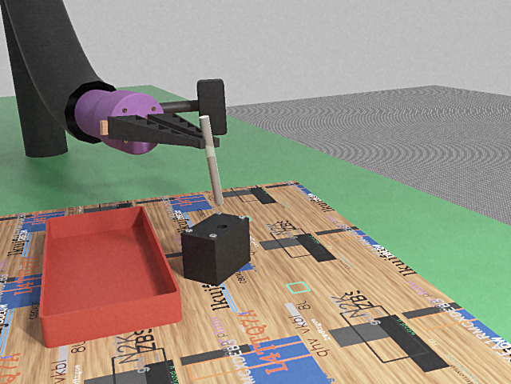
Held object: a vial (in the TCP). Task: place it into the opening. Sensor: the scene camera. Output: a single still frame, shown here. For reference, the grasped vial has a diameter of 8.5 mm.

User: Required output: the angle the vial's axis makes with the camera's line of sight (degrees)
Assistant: 66
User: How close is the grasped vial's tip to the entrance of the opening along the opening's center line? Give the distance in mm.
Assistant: 21.3 mm
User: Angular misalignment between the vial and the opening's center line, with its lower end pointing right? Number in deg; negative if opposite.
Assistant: 6
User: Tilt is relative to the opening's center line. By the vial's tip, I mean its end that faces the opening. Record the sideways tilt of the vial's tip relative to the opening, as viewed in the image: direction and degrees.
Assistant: Right, 6°
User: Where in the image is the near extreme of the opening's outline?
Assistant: (222, 228)
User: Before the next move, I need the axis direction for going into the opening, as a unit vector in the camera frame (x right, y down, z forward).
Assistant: [0.03, 0.95, 0.31]
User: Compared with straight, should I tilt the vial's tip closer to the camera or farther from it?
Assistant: Closer to the camera.
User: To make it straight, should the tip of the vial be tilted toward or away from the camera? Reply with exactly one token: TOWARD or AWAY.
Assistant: TOWARD
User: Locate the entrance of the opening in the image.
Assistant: (221, 226)
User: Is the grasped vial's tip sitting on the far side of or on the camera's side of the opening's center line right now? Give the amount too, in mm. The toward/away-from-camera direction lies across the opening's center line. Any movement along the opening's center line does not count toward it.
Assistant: Can't tell exactly from this view: somewhere between 8.0 mm to the camera's side and 3.0 mm to the far side. I'd look again from closer, or from another side.
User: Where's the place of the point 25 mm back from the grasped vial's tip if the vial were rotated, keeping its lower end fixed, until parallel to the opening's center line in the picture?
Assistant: (218, 180)
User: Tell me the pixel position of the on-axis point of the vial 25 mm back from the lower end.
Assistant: (215, 181)
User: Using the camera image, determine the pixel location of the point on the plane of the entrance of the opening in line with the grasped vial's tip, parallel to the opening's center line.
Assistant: (220, 226)
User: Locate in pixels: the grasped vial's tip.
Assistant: (219, 205)
